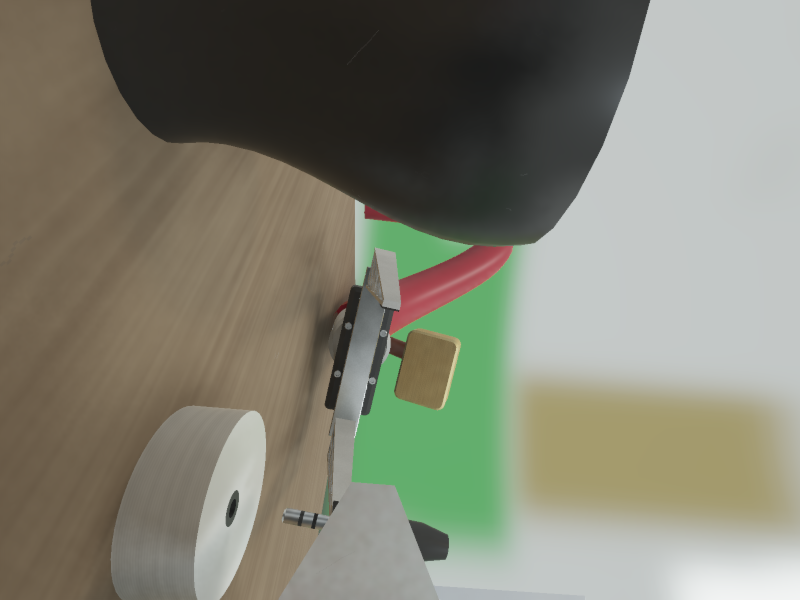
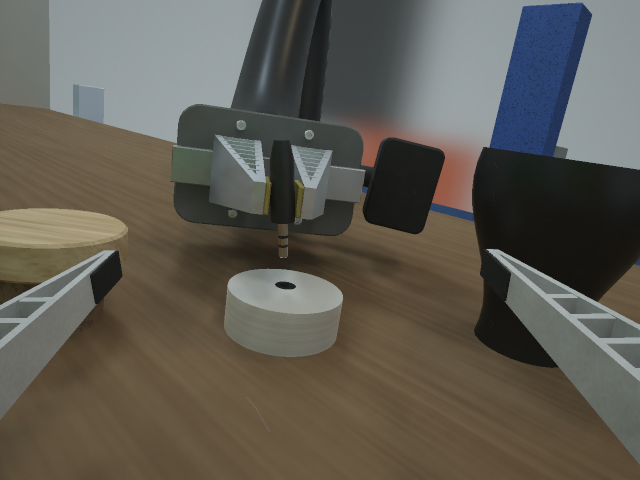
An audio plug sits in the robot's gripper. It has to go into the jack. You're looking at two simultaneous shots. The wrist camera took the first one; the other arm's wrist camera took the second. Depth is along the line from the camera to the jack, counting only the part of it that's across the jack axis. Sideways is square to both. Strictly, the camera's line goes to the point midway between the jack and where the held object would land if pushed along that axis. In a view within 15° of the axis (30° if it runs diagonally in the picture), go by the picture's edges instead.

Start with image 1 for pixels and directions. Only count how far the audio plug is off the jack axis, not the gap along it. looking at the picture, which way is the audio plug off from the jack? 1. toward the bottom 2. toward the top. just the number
1
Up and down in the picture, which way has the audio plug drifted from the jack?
Down
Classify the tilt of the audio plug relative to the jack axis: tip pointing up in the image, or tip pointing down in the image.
up
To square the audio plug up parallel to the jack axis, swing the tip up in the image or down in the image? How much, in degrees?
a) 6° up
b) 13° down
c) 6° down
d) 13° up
c
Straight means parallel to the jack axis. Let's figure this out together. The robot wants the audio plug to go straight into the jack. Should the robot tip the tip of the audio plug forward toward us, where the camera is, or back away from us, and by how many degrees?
Back away from us, 5 degrees.
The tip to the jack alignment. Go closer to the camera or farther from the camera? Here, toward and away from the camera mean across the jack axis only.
closer
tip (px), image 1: (283, 514)
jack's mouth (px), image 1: (232, 508)
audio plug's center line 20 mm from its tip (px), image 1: (359, 529)
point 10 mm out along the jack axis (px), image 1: (272, 511)
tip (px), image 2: (283, 257)
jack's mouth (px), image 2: (285, 285)
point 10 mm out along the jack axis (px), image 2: (288, 261)
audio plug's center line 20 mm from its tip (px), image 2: (282, 205)
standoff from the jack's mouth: 12.1 mm
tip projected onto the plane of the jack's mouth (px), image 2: (279, 286)
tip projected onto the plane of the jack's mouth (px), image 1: (235, 511)
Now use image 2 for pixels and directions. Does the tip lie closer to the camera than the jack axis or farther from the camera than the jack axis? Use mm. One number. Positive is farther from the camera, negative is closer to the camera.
-2.2
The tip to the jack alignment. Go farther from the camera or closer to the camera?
farther
